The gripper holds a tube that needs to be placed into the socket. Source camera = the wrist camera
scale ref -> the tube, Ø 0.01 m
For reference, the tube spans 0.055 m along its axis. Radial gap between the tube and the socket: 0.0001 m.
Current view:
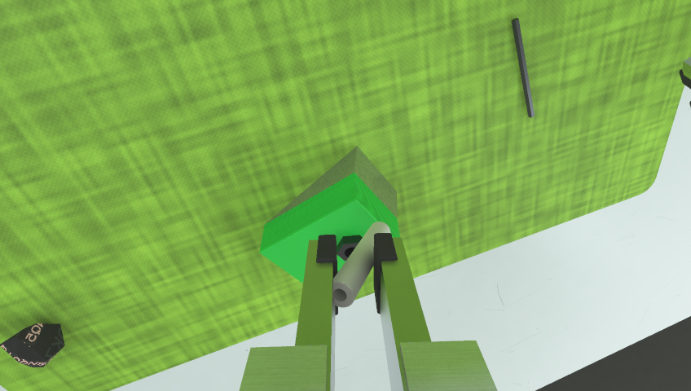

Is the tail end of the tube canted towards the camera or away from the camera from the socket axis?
towards
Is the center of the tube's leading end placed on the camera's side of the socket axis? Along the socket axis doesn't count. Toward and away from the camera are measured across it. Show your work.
Leading end at (380, 231), socket at (353, 252)
Gap along the axis ≈ 21.9 mm
Pushed straight in, it lands at (376, 199)
Its miss has a component of 50.9 px towards the camera
Scale that way ≈ 1.25 px/mm
Offset = 50.9 / 1.25 = 40.7 mm
Answer: yes
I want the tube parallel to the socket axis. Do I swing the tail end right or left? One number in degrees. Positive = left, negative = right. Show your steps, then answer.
Leading end at (380, 231)
50 mm back along its center line: (345, 287)
If it were straight, that would be at (392, 332)
The difference has a component of 43.6 px left
At about 2.8 px/mm, that's 43.6 / 2.8 = 15.6 mm
Its tail end leans asin(15.6 / 50) = 18° that way, so its leading end points right
Answer: -18
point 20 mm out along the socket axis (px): (354, 281)
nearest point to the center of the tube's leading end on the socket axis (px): (354, 284)
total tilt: 31 degrees
